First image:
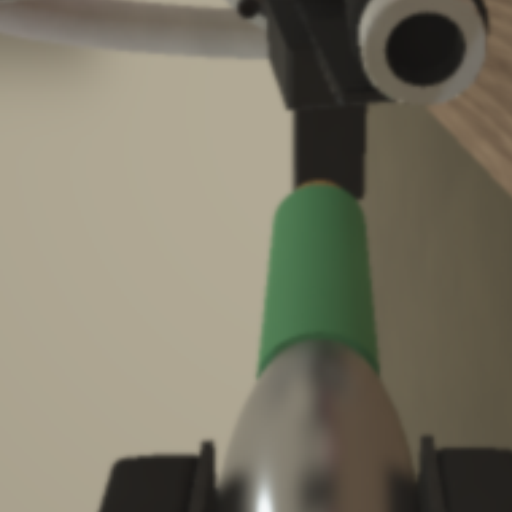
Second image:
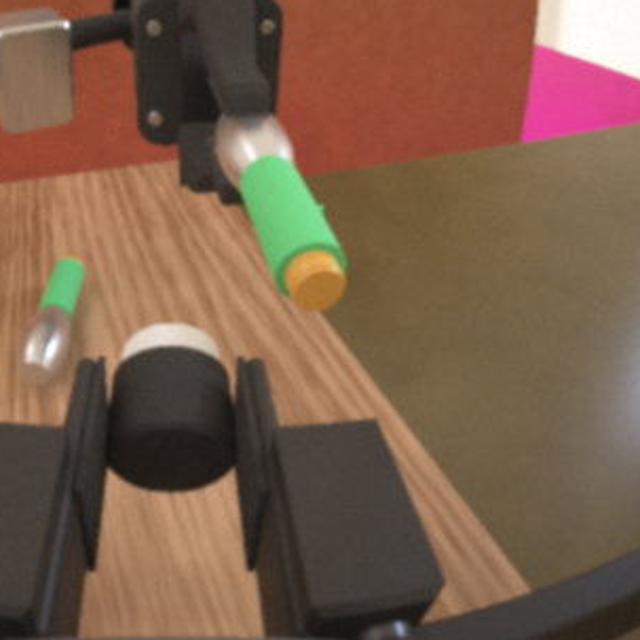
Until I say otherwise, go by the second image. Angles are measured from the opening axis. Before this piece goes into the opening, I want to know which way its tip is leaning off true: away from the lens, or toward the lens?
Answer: Away from the lens
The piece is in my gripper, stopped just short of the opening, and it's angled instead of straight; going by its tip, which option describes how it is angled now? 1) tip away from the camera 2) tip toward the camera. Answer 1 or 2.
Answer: 1
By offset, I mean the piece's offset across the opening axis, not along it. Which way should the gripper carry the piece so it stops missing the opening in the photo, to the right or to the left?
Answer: It should carry it to the left.
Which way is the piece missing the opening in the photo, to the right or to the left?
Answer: It's missing it to the right.
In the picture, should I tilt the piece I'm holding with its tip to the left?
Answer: Yes
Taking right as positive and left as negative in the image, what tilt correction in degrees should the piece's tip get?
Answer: -5°
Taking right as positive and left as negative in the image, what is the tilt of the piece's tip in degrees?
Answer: 5°
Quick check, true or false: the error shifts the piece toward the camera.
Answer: True
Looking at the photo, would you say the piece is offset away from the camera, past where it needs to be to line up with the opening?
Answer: No
